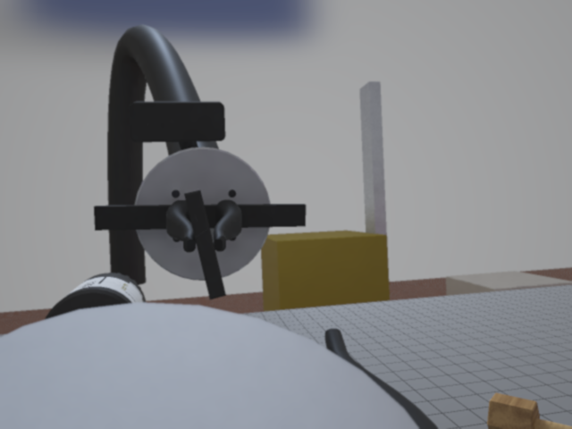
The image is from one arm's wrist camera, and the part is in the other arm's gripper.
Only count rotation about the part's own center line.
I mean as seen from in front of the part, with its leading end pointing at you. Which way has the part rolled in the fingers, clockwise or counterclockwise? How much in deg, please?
counterclockwise, 12.7°

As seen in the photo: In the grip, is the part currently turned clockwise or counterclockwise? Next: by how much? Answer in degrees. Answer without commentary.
counterclockwise, 12.7°
